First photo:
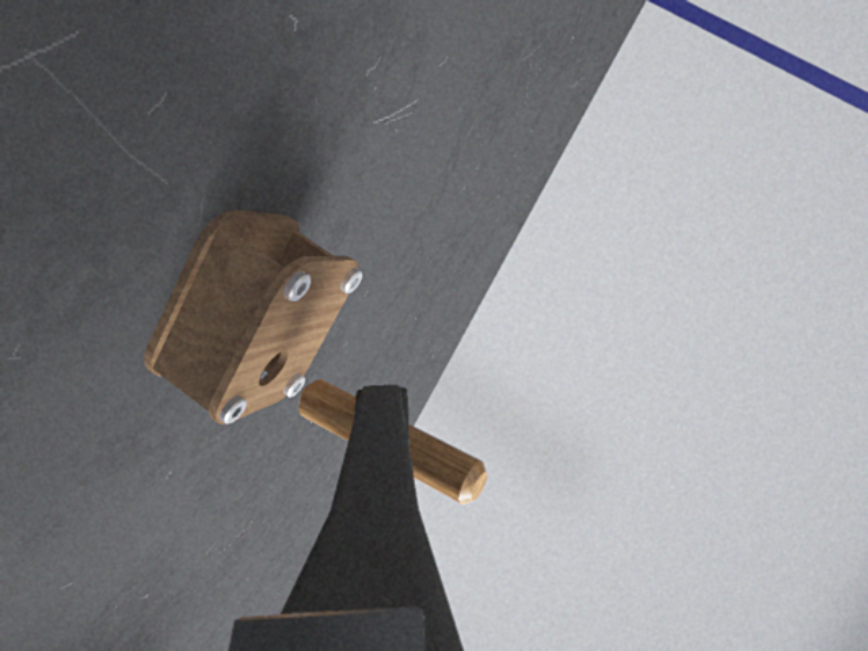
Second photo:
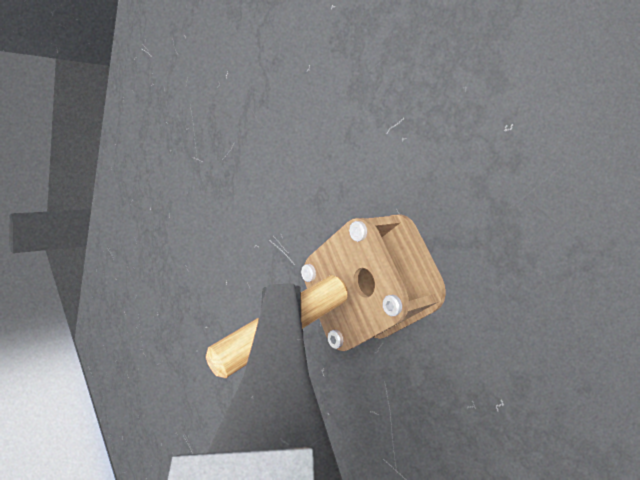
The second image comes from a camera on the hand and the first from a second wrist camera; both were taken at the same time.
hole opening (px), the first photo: (273, 368)
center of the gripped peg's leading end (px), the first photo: (308, 395)
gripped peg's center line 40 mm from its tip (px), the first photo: (448, 470)
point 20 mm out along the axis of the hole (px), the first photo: (339, 416)
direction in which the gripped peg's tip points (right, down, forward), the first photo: [-0.82, -0.34, 0.46]
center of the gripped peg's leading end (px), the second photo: (341, 286)
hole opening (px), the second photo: (363, 282)
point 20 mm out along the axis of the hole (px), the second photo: (318, 292)
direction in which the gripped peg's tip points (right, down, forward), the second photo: [0.76, -0.41, 0.50]
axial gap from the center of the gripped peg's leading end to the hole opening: 10.8 mm
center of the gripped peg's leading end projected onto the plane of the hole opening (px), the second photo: (364, 281)
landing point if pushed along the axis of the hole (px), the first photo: (273, 370)
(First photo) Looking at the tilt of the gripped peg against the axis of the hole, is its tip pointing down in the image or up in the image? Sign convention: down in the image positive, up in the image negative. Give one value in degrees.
7
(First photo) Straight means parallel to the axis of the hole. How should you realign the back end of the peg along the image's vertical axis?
Tilt it down
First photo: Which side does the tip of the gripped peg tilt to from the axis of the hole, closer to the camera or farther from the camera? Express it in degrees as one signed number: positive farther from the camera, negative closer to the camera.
19
